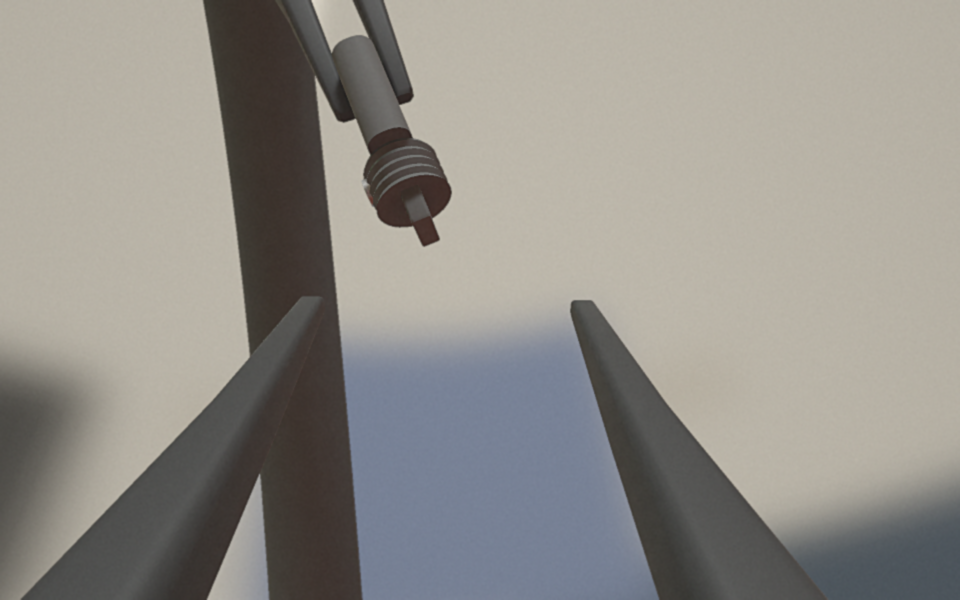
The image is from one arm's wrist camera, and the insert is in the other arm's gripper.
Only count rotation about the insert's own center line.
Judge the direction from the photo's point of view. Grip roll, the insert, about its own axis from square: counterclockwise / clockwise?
Counterclockwise

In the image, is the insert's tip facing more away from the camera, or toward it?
Toward

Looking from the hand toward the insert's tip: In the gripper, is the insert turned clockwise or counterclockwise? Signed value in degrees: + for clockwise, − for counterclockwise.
6.1
